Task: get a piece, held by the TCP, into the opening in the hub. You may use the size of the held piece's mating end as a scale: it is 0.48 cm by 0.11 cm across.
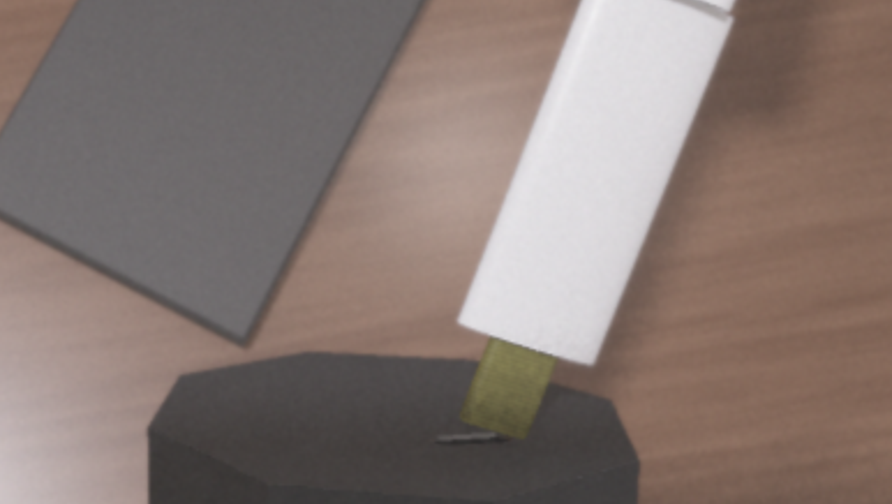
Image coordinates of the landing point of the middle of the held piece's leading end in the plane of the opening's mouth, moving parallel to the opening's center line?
[491, 452]
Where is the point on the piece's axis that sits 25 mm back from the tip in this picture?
[637, 61]
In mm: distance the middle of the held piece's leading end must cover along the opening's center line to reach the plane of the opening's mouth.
1.6 mm
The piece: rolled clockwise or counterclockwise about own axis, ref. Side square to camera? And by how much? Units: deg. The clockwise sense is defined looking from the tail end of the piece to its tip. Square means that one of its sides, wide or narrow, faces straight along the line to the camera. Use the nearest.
counterclockwise, 29 degrees
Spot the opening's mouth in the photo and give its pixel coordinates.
[471, 439]
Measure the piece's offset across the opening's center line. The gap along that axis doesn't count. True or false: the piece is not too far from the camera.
True
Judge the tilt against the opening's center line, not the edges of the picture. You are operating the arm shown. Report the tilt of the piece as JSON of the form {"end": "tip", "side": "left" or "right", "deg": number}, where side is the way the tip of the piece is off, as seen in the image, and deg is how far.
{"end": "tip", "side": "left", "deg": 18}
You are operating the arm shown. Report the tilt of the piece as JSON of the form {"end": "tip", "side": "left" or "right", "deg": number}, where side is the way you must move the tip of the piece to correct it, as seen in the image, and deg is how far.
{"end": "tip", "side": "right", "deg": 18}
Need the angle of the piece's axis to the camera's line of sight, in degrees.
79 degrees
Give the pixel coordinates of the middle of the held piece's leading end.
[491, 428]
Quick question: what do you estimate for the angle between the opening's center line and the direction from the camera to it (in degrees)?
72 degrees
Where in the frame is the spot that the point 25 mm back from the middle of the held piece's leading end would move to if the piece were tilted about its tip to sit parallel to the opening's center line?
[505, 41]
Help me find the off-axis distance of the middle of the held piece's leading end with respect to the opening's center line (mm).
2.8 mm
